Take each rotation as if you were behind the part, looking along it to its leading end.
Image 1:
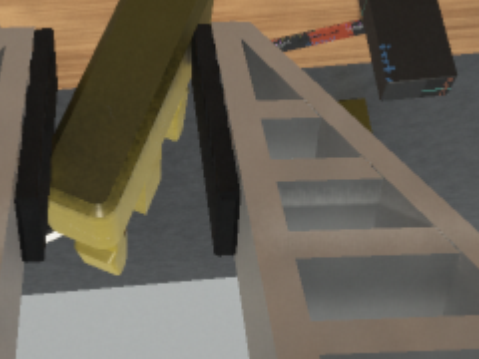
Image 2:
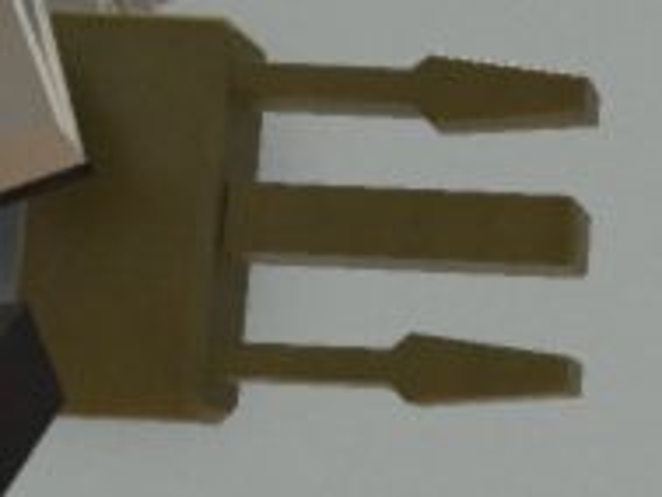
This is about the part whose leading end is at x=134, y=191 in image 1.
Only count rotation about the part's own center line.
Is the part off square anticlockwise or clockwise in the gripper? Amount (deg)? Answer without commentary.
clockwise, 24.5 degrees

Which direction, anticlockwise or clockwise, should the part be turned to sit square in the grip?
anticlockwise
